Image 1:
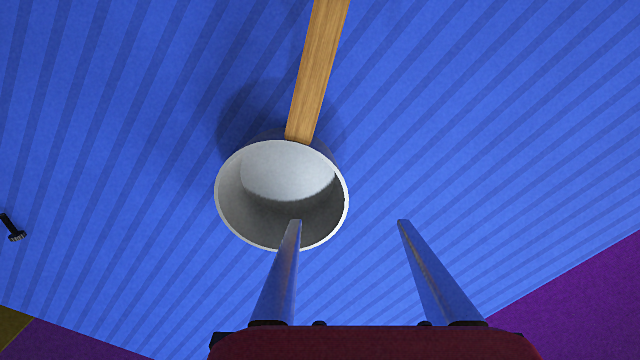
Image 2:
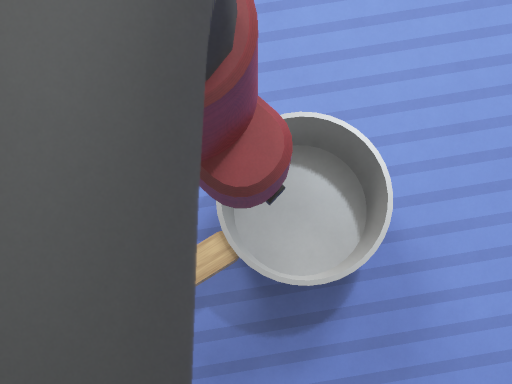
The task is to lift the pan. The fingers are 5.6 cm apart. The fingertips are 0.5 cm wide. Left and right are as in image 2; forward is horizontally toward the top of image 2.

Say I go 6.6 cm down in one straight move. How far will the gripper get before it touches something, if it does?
All the way
